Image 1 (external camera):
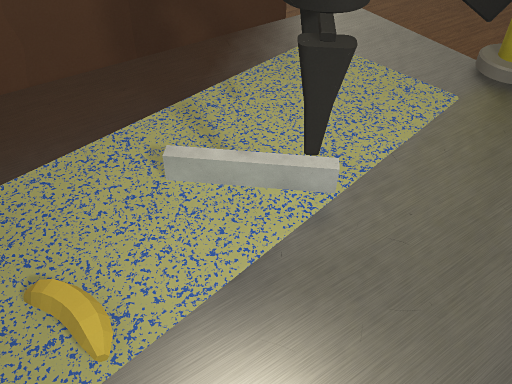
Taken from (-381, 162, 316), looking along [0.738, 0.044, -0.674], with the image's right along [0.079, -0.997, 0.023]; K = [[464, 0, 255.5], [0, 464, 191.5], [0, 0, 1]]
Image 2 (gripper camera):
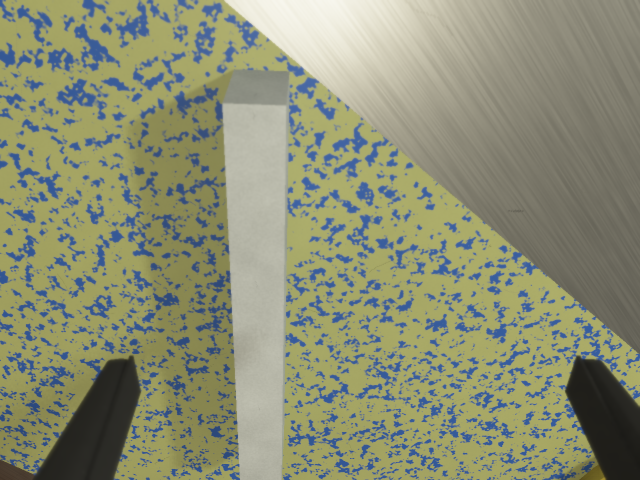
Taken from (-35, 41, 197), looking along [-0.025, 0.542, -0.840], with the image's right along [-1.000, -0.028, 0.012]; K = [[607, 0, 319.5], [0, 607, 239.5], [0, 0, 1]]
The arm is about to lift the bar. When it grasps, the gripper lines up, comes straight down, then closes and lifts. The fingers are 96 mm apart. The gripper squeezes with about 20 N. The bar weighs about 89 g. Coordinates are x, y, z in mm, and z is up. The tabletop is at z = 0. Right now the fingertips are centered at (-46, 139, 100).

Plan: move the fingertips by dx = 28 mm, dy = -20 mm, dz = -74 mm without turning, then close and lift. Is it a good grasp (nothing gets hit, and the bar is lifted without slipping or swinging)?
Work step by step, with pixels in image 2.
Open fingertips: (94, 146) and (409, 147)
Their height above the table: 26 mm
Way in: clear.
The fingers overlap it by 5 mm from their tips.
Width at the pads: 18 mm
Once gripped, the pads press on it head-on.
Weight: about 89 g
Center of mass: (261, 308), 72 mm horizontally from the middle of where it's gripped
The pads can hold that.
Answer: Yes

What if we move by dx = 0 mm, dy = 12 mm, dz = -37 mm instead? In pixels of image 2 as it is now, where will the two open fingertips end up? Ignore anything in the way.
(174, 307) and (513, 307)

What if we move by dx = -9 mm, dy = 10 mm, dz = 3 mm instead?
(179, 414) and (602, 414)

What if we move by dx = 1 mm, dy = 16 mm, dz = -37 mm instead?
(173, 321) and (507, 321)
